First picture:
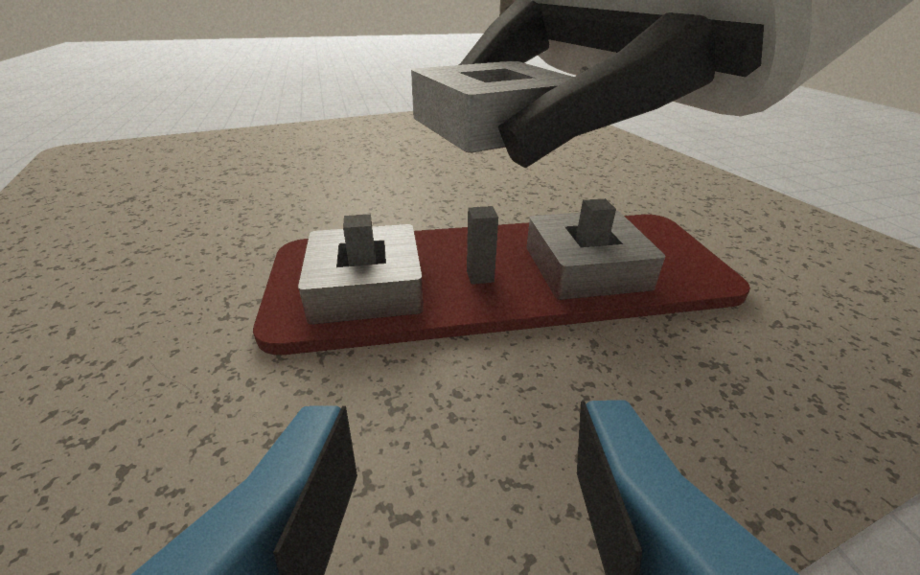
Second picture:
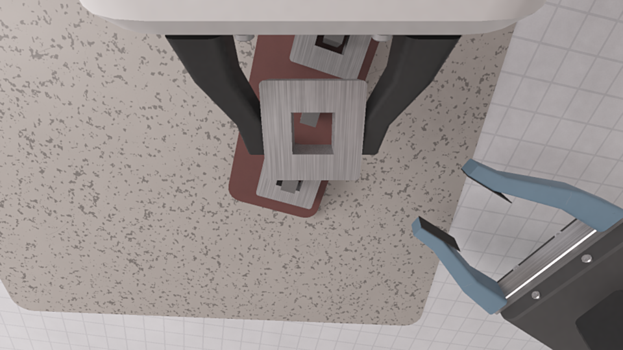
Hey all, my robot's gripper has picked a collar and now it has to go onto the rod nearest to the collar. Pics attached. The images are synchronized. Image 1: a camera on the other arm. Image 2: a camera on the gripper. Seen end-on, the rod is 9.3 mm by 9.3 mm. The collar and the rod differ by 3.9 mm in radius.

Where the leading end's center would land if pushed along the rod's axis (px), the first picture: x=489, y=213
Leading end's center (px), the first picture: x=493, y=126
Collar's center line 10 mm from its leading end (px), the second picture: x=313, y=131
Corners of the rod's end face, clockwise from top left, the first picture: x=467, y=207, x=492, y=205, x=498, y=217, x=472, y=218
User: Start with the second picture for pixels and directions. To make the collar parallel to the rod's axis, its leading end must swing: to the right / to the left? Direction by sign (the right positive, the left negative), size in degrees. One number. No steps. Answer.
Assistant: 0.0
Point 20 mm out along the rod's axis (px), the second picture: x=309, y=124
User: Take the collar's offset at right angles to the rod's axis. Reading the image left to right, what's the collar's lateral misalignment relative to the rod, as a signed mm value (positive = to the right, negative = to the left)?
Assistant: +1.7 mm
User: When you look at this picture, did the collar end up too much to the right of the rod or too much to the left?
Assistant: right
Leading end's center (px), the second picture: x=313, y=126
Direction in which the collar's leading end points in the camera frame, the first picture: [-0.01, 0.82, 0.58]
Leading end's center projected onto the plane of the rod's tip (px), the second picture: x=313, y=114
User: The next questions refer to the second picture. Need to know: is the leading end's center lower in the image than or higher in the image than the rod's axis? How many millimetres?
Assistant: Higher, 1.5 mm
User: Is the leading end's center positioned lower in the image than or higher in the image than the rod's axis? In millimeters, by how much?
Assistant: Higher, 1.5 mm
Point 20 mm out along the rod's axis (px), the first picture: x=485, y=157
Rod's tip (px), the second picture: x=310, y=117
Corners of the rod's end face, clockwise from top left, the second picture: x=304, y=106, x=320, y=111, x=315, y=127, x=299, y=122
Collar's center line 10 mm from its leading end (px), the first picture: x=495, y=92
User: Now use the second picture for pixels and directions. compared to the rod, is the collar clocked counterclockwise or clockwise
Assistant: counterclockwise
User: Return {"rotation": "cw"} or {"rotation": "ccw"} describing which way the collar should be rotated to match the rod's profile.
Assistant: {"rotation": "cw"}
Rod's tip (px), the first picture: x=483, y=212
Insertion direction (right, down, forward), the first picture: [-0.01, 0.82, 0.58]
